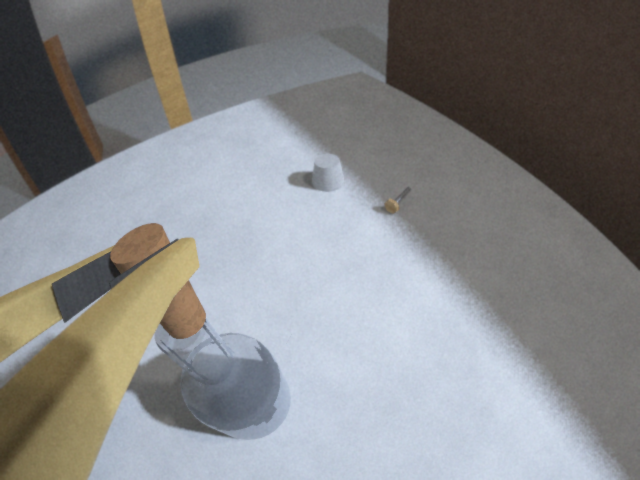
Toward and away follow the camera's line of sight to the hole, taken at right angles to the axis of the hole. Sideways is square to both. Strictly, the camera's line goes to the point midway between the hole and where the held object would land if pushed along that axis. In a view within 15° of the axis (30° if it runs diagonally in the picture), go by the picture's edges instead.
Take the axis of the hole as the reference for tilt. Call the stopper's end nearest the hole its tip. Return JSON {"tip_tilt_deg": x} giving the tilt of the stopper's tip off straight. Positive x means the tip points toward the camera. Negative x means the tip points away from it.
{"tip_tilt_deg": 12}

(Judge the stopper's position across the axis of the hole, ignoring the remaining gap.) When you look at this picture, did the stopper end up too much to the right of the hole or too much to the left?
right

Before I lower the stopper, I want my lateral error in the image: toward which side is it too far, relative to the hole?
The right.

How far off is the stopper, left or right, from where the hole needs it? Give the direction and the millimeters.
4.4 mm right

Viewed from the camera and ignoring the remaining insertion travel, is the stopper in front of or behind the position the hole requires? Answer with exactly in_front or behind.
in_front

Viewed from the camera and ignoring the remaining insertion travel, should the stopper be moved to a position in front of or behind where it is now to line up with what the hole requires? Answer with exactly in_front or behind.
behind

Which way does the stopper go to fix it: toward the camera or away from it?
Away from the camera, 5.2 mm.
